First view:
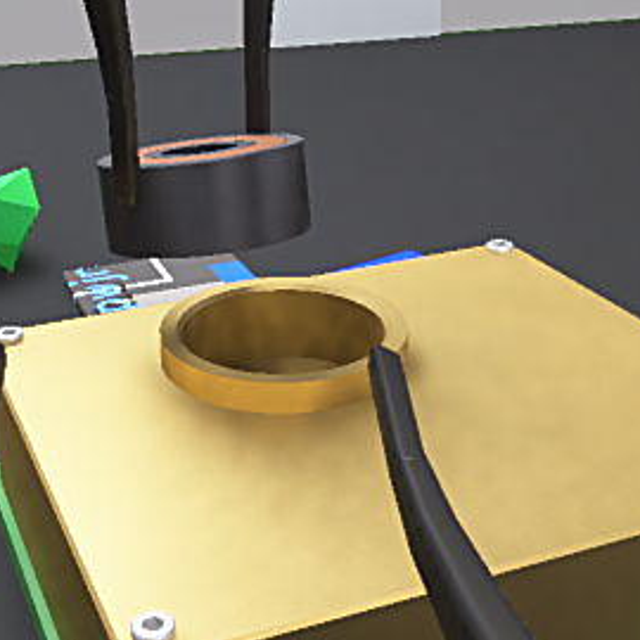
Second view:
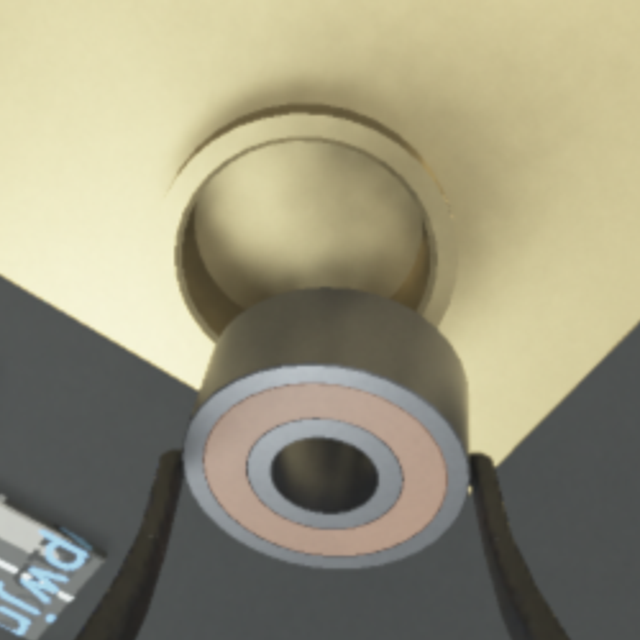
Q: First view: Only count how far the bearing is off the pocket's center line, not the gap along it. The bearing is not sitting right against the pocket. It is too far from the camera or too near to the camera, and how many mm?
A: Too far from the camera, by 3 mm.

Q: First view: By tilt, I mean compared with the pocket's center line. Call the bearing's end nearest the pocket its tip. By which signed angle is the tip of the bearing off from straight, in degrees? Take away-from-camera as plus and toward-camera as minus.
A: -10°

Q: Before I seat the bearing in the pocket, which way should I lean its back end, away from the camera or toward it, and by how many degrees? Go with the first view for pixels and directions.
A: Toward the camera, by 10 degrees.

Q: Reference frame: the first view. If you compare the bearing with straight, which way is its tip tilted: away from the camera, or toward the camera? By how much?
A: Toward the camera, 10 degrees

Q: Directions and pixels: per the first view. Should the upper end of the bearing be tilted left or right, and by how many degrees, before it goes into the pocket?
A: Right, 5 degrees

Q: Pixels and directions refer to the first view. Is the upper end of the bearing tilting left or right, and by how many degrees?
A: Left, 5 degrees

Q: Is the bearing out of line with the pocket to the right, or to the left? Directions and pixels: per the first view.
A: left
